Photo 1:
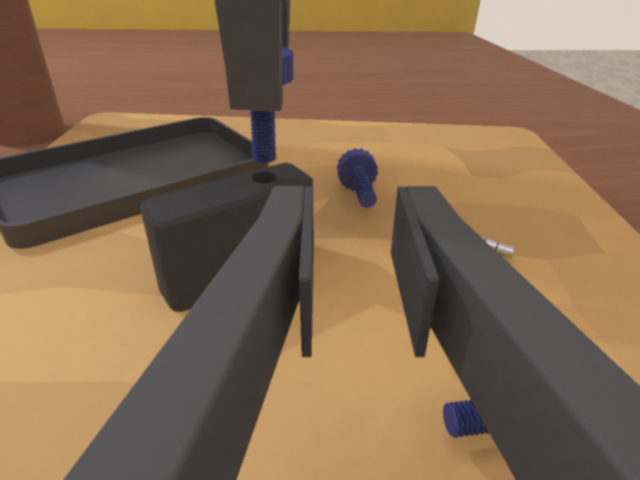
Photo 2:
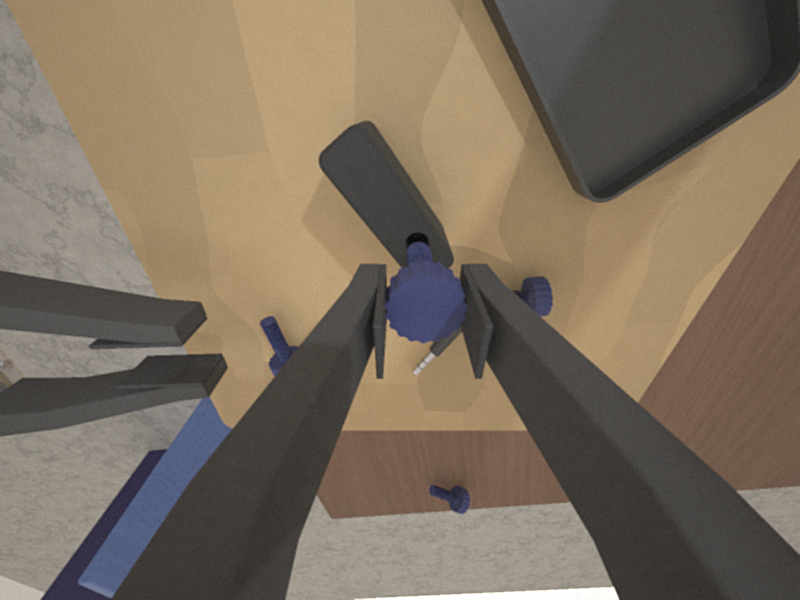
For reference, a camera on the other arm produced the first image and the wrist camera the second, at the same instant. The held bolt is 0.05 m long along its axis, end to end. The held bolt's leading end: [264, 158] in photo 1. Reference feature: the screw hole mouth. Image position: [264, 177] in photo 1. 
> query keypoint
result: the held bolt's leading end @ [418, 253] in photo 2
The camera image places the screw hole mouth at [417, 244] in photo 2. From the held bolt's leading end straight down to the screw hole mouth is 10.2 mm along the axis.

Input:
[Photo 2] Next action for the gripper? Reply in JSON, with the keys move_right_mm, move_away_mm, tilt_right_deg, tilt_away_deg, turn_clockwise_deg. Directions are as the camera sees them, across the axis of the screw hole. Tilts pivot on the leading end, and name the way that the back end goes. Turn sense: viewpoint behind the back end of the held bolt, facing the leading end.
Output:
{"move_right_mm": 0.0, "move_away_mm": -0.5, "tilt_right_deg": 0, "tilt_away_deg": 0, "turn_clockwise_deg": 0}
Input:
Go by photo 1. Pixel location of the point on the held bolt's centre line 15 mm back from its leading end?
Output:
[263, 129]
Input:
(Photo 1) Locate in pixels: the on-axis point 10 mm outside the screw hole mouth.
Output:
[263, 159]
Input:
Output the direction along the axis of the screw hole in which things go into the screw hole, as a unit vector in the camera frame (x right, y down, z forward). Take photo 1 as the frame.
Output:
[-0.03, 0.82, 0.57]
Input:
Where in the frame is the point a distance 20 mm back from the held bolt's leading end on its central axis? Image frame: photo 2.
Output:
[420, 272]
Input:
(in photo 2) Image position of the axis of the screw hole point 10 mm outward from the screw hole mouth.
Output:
[418, 252]
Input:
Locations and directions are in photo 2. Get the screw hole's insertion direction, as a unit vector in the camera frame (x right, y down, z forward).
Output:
[0.00, -0.54, 0.84]
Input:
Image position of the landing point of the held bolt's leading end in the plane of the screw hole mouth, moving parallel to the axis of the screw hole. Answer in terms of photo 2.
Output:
[417, 245]
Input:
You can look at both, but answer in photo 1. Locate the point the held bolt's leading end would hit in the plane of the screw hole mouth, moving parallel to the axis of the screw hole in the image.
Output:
[265, 177]
